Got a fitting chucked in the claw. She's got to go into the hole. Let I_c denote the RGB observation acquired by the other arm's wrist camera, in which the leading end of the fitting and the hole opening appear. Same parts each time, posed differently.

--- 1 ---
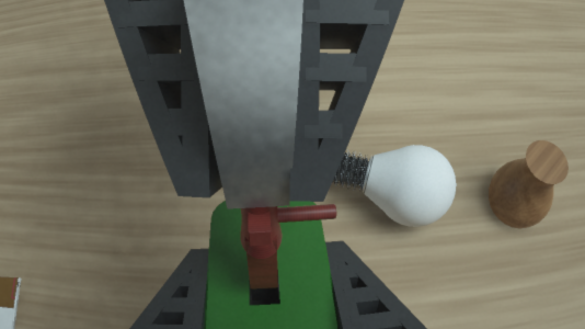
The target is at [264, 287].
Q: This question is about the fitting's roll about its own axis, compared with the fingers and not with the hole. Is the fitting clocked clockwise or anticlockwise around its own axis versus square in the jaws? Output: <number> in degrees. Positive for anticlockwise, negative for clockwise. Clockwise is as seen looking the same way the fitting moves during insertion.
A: 7
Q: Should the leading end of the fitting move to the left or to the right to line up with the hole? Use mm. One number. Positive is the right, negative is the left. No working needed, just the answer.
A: -0.1
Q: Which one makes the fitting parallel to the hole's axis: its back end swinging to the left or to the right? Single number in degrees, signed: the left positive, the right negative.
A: 0
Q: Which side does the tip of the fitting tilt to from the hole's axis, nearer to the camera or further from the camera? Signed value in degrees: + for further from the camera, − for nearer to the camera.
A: 0
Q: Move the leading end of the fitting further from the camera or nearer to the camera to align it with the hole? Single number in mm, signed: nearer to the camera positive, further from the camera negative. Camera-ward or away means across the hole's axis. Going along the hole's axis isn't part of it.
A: 0.0
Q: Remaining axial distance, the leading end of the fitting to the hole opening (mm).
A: 4.6 mm

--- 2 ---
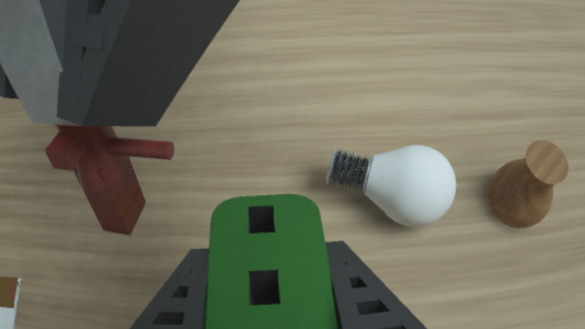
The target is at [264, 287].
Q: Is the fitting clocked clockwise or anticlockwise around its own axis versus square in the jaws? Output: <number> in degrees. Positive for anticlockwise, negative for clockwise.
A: 15
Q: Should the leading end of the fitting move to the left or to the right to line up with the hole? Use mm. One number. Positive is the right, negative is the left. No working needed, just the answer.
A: 21.4
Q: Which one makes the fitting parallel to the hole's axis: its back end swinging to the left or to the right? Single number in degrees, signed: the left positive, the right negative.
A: -3
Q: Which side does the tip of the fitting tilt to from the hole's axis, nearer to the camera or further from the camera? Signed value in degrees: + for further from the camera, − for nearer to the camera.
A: 2
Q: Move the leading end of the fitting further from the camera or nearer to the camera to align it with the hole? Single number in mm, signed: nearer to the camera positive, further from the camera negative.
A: 6.1
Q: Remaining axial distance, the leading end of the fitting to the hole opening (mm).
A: 20.6 mm

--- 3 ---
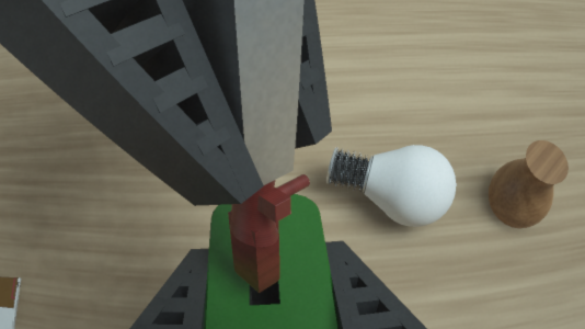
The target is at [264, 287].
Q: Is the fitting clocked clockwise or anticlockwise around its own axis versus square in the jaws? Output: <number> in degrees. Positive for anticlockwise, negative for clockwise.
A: -8
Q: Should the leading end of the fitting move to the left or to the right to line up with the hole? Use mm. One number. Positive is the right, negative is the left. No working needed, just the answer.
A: 1.2
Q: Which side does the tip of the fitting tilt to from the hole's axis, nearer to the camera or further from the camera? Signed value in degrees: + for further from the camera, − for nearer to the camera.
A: -10
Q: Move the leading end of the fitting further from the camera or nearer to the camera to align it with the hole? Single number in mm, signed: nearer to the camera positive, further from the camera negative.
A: -0.6
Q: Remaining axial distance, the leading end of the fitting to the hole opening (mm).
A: 4.3 mm

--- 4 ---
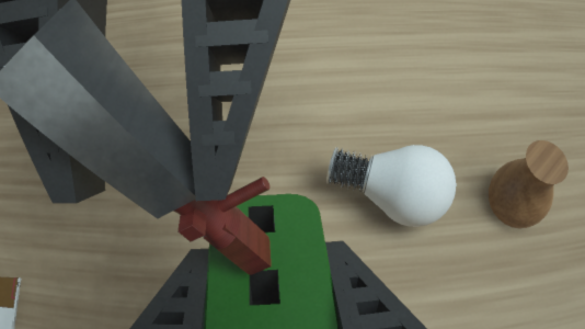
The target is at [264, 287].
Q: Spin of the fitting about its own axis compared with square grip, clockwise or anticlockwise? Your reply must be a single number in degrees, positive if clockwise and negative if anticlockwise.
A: 0
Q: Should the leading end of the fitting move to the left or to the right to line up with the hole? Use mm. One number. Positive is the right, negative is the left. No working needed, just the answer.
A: 0.2
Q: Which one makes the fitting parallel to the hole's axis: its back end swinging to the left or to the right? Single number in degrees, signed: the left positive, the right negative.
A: -32
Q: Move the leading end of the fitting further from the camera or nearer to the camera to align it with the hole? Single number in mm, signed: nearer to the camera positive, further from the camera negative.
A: 5.4
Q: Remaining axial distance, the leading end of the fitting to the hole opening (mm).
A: 2.7 mm

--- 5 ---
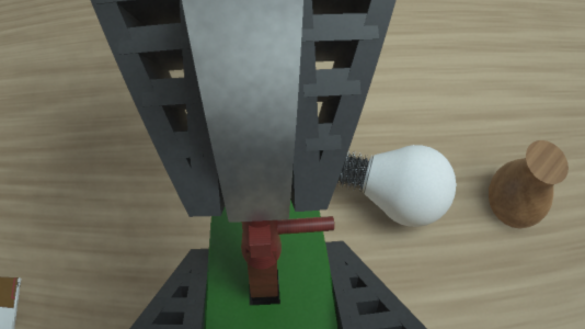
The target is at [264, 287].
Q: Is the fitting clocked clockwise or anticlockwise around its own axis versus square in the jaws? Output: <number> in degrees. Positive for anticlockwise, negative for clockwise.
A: 0
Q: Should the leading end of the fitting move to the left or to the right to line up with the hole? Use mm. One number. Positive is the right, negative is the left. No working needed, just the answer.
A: 0.0
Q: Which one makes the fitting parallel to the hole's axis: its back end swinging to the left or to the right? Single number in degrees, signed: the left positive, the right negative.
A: 0
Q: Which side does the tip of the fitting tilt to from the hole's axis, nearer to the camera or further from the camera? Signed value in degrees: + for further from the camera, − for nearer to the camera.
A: 0
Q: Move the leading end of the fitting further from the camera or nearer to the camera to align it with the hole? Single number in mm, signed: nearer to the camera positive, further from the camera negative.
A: 0.0
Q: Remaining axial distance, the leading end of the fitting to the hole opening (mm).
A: 1.5 mm

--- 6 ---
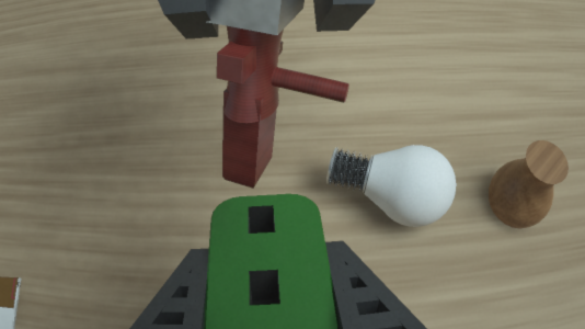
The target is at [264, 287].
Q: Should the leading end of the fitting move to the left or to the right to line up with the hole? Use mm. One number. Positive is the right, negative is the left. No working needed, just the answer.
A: 1.2
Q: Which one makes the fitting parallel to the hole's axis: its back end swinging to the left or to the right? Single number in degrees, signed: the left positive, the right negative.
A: 6
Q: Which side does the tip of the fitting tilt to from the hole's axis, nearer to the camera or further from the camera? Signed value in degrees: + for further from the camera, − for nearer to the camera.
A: -1
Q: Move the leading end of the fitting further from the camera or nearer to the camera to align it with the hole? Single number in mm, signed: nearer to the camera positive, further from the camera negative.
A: 1.3
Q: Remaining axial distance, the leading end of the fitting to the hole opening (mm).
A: 29.5 mm

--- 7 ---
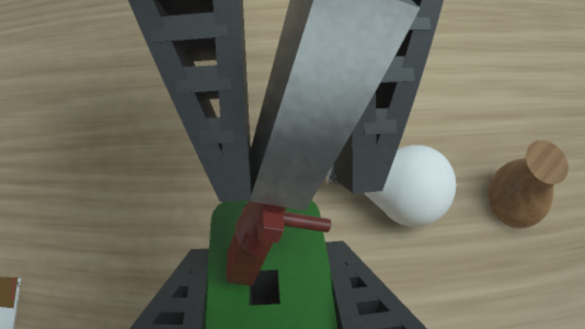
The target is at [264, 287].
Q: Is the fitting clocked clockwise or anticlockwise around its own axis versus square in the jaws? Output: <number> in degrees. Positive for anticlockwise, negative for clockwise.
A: 0
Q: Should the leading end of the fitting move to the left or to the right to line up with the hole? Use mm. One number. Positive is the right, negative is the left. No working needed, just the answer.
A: 4.6
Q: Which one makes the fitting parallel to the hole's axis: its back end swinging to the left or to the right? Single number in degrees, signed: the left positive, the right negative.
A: 19
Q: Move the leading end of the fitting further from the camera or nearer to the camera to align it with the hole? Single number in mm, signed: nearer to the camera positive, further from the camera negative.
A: 2.6
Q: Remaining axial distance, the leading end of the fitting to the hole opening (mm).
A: 2.9 mm

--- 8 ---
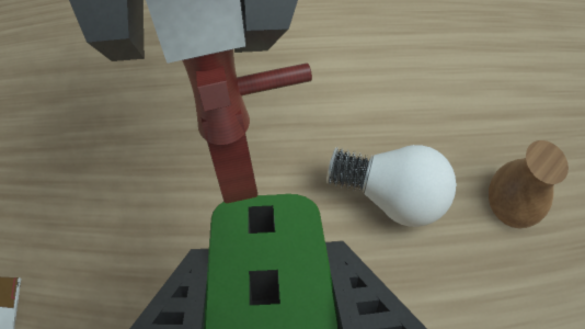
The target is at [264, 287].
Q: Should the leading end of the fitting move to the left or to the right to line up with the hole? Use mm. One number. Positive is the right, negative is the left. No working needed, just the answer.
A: 2.7
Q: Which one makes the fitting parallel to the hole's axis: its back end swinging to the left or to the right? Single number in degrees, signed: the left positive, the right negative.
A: -6
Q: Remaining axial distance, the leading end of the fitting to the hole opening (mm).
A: 27.9 mm
